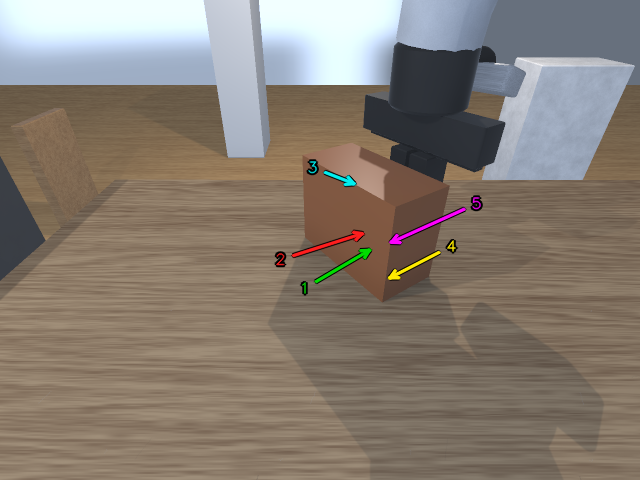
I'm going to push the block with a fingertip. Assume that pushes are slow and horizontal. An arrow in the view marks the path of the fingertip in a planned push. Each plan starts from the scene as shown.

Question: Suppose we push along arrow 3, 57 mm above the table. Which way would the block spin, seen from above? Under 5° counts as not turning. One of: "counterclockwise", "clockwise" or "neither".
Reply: clockwise

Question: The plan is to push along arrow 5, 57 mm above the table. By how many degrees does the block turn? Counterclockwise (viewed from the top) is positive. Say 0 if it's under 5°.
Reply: -42
